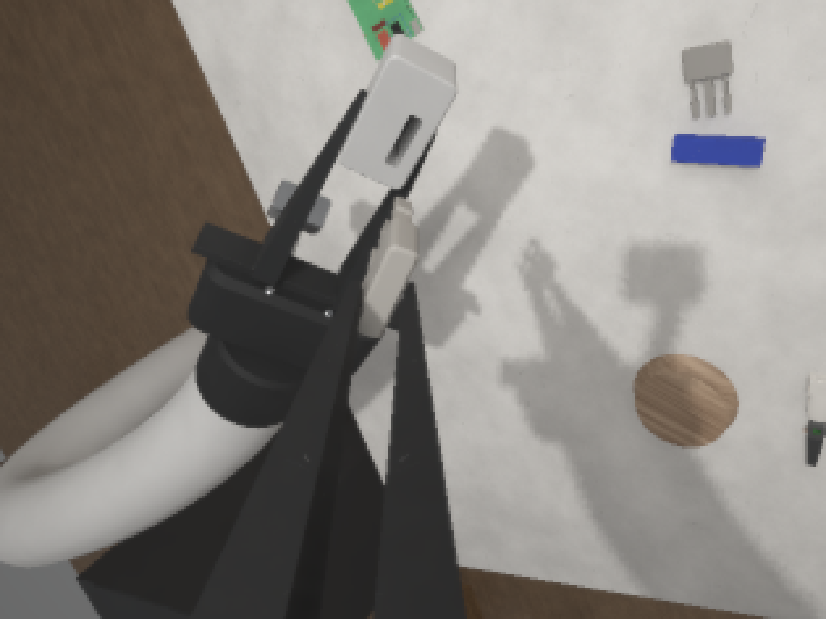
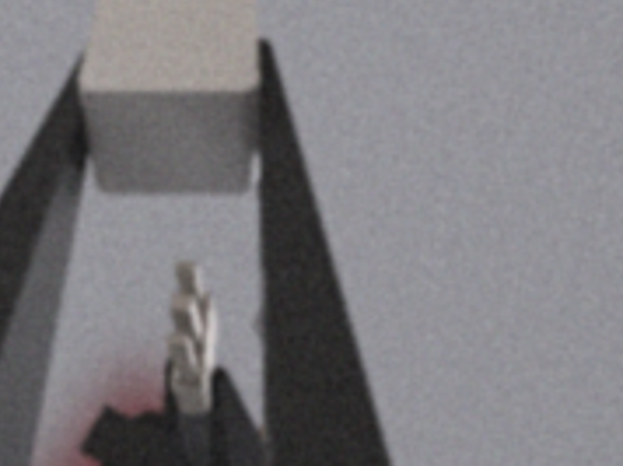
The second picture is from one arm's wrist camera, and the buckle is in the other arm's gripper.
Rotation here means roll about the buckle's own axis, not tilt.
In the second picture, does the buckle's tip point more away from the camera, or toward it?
toward

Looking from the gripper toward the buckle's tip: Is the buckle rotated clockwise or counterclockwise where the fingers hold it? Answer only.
clockwise

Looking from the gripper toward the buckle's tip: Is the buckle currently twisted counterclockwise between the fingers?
no
